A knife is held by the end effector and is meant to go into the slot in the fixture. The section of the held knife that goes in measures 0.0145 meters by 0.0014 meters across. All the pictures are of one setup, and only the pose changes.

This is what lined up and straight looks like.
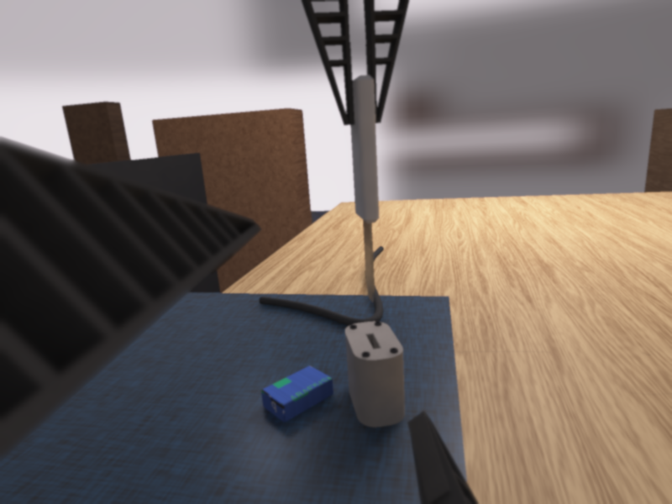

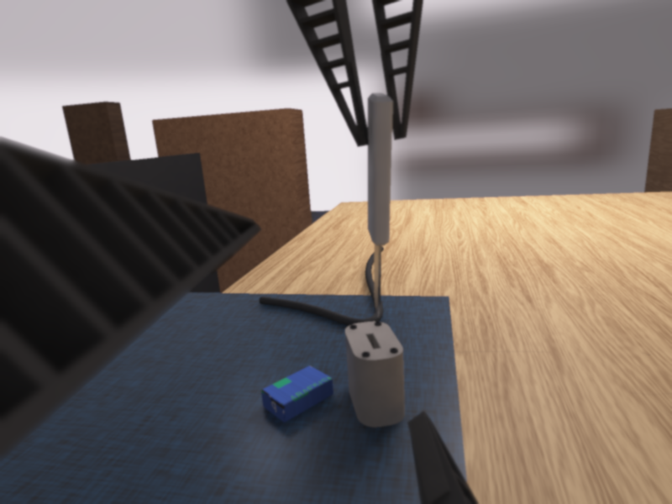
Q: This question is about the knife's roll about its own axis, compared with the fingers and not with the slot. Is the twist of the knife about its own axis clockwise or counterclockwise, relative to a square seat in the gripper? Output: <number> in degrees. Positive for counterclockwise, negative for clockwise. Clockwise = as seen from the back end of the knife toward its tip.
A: 22
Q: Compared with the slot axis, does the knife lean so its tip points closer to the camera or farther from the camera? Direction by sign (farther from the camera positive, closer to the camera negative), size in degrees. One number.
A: 9
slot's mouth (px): (372,340)
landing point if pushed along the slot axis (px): (378,340)
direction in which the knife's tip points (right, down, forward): [0.03, 0.91, 0.41]

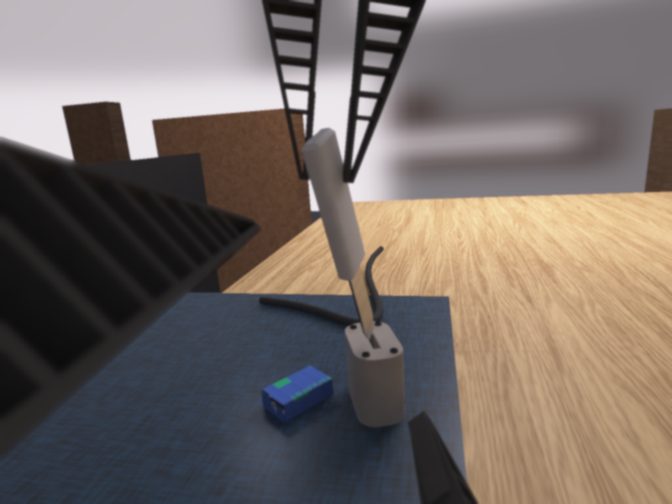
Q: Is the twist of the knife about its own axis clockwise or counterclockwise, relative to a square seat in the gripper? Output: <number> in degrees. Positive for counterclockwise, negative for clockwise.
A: -27
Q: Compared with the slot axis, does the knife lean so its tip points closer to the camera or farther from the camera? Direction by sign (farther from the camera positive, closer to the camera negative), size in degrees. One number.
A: 15
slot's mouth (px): (372,340)
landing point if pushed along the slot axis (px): (371,343)
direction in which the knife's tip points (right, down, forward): [0.24, 0.84, 0.49]

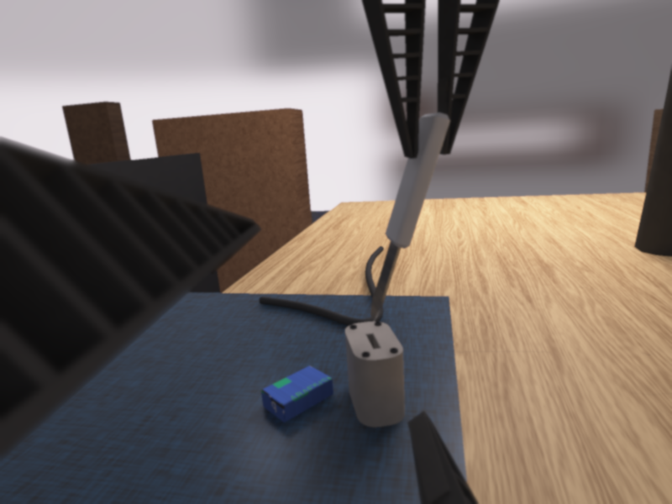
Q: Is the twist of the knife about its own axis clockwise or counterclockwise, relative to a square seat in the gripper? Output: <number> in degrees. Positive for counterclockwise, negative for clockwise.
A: -11
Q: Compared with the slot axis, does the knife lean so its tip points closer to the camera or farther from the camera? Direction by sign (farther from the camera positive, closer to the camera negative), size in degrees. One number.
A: -4
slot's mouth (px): (372,340)
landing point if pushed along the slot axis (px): (373,338)
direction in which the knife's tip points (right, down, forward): [-0.26, 0.94, 0.22]

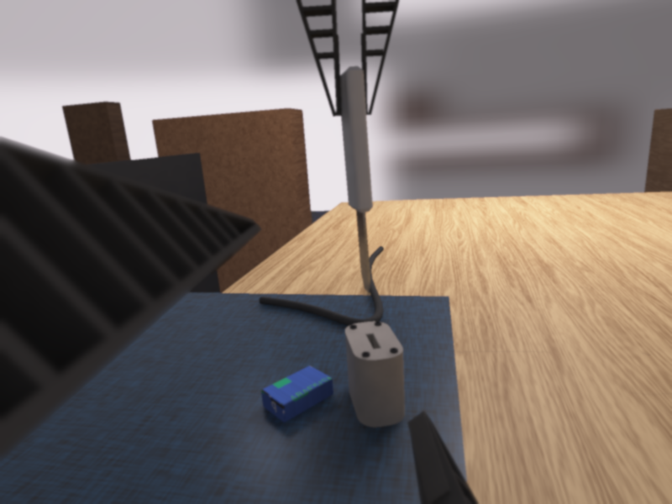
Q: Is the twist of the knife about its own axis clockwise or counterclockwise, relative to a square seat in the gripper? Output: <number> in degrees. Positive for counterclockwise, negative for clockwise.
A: 14
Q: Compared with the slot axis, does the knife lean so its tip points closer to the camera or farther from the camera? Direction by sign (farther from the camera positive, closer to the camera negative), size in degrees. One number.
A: -2
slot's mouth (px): (372,340)
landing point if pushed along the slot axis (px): (369,339)
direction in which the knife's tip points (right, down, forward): [0.09, 0.97, 0.23]

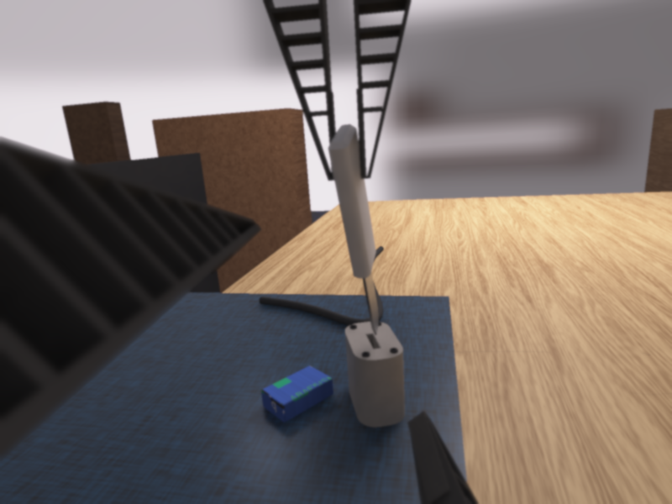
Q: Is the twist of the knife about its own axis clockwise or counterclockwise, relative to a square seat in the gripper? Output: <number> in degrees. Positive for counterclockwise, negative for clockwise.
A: -9
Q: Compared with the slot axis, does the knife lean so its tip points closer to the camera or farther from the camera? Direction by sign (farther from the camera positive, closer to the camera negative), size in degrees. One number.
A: 19
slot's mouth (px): (372,340)
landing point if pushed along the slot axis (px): (377,341)
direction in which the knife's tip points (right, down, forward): [0.18, 0.81, 0.55]

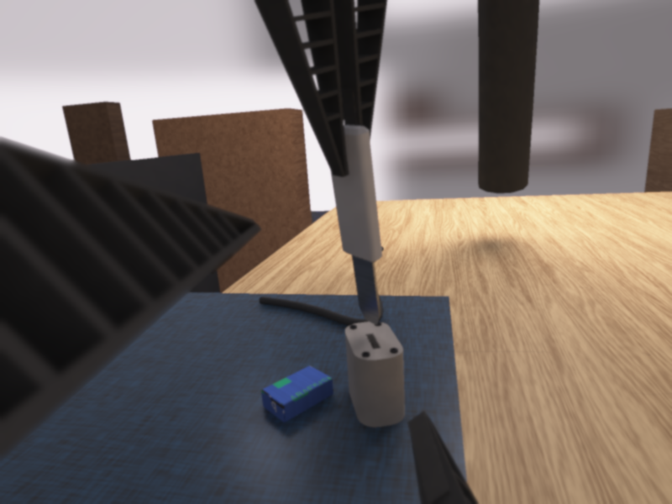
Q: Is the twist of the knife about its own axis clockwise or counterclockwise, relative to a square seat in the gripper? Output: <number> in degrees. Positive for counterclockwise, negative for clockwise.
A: 0
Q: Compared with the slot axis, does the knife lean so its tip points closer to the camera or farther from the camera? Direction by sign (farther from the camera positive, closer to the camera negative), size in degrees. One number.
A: 13
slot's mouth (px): (372,340)
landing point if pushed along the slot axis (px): (371,332)
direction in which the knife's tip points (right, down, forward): [0.14, 0.87, 0.47]

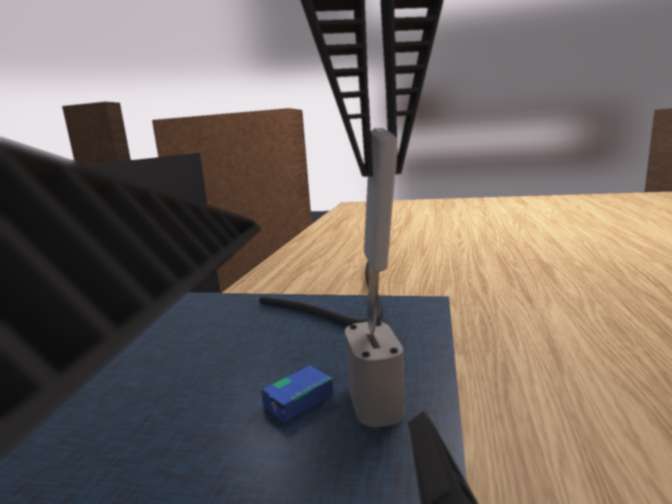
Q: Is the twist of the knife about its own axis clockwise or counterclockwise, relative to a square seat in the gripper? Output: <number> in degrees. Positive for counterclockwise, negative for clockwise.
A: 0
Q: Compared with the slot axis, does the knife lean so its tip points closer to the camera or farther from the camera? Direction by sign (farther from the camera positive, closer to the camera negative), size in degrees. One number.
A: 10
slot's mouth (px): (372,340)
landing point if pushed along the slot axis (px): (370,334)
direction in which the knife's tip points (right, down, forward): [-0.02, 0.90, 0.43]
